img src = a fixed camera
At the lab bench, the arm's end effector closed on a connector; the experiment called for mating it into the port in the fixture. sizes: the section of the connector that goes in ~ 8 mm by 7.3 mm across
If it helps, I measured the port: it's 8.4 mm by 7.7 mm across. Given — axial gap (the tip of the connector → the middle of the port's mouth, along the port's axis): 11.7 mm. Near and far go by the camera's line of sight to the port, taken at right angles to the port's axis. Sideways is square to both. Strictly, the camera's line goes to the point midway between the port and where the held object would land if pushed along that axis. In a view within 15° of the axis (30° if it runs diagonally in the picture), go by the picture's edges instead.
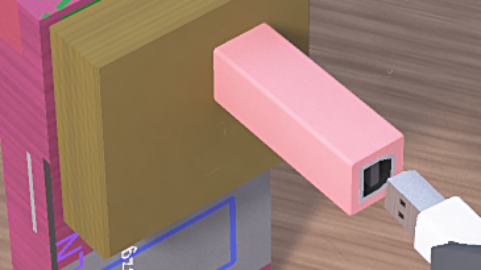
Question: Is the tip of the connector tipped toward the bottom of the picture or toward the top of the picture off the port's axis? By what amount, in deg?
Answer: Up, 4°
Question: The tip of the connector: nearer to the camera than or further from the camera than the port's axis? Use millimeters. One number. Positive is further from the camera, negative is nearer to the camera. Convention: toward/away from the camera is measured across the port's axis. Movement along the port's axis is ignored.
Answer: -9.7
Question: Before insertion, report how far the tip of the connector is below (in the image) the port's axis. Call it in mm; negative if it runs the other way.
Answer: -1.3
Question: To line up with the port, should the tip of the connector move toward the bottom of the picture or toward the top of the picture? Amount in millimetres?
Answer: Down, 1.3 mm
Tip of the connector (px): (399, 185)
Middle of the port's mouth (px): (377, 175)
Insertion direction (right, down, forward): [-0.60, -0.49, 0.63]
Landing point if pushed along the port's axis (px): (362, 154)
